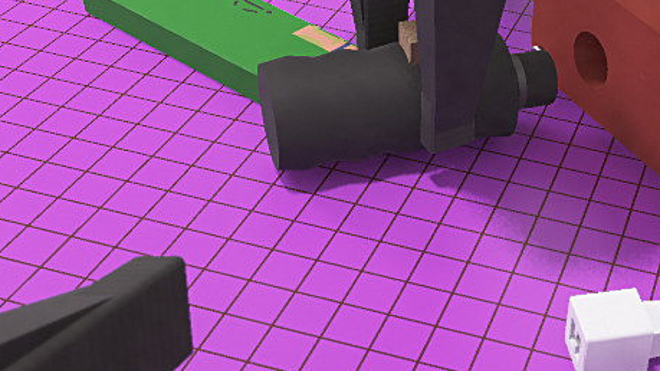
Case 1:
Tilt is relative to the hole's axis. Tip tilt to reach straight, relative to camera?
9° away from the camera.
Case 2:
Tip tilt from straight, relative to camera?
9° toward the camera.
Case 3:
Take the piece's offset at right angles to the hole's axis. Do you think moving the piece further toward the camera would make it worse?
No
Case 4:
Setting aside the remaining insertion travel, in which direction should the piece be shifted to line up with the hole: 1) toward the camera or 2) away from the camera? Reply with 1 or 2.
1
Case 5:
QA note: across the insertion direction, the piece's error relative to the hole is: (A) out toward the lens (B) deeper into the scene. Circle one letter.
B
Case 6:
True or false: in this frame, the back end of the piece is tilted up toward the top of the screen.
True
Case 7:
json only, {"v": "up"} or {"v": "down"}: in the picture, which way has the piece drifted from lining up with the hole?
{"v": "down"}
